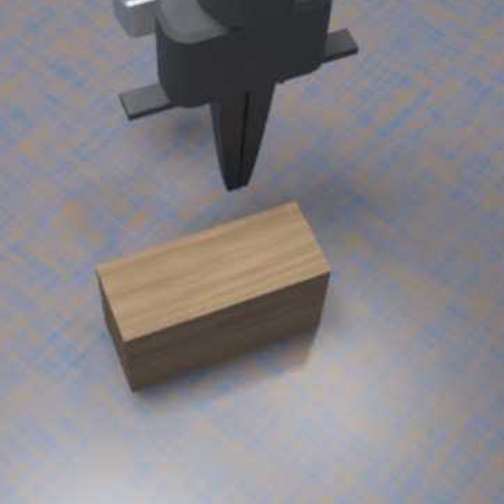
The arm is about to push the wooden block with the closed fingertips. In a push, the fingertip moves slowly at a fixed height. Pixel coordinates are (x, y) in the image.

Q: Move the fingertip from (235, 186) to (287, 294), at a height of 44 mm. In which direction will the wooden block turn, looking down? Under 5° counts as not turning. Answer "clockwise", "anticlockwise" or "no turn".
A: clockwise

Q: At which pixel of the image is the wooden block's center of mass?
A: (213, 297)
